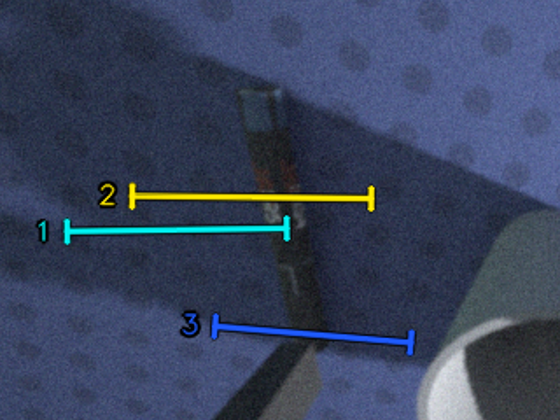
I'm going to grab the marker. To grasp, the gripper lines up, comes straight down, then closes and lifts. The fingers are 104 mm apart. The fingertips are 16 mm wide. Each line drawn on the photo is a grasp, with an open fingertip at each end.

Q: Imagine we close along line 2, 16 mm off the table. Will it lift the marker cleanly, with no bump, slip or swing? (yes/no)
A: no
